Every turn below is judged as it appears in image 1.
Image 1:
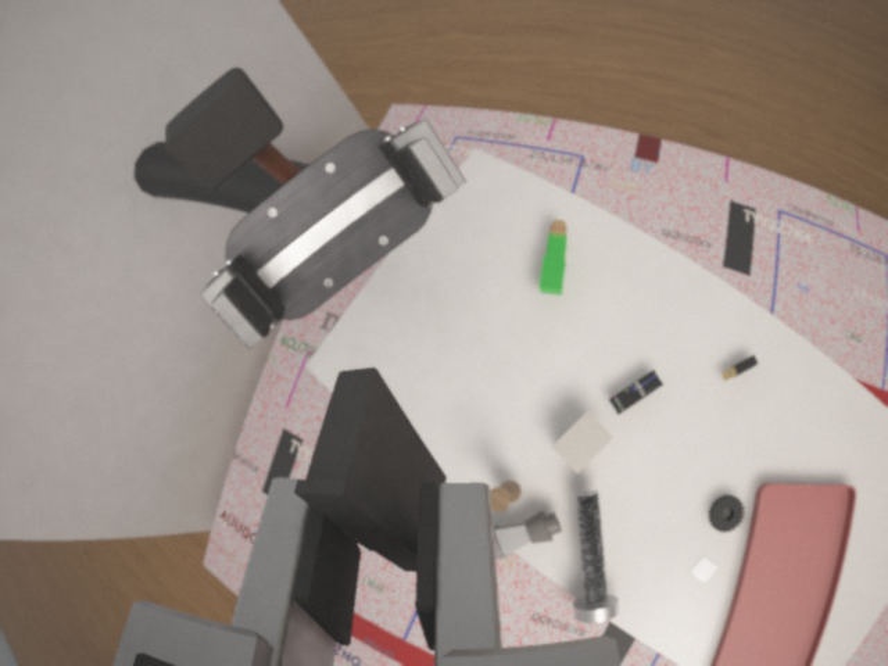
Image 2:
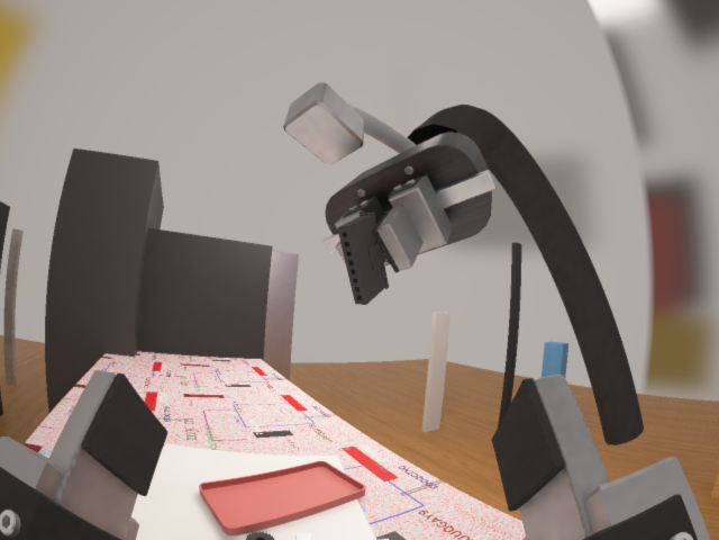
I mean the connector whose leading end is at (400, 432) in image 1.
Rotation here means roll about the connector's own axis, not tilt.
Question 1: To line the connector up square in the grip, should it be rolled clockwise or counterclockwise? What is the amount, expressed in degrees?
clockwise, 15.3°
